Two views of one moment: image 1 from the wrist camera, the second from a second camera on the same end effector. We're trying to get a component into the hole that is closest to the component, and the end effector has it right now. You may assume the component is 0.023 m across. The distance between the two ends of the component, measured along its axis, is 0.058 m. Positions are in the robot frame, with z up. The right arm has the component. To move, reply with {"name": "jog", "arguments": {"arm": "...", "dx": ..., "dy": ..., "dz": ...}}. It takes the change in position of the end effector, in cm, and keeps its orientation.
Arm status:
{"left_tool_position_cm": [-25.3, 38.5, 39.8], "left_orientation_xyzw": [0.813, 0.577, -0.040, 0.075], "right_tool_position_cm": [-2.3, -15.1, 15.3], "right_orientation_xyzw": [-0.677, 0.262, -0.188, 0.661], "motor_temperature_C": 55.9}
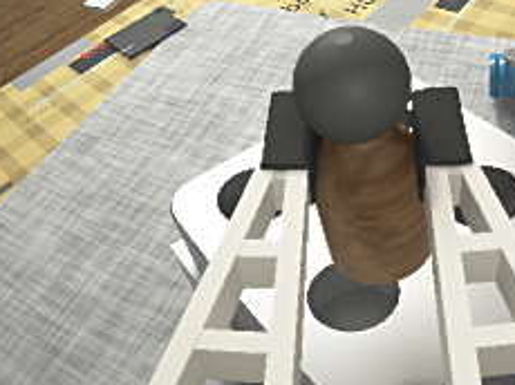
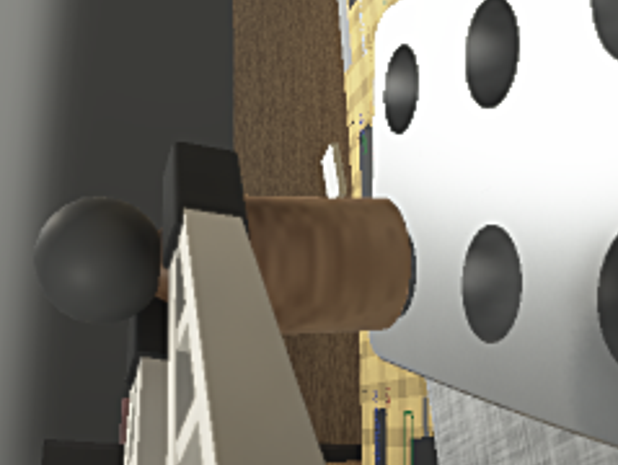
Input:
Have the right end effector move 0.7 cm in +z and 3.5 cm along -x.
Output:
{"name": "jog", "arguments": {"arm": "right", "dx": -3.5, "dy": 0.0, "dz": 0.7}}
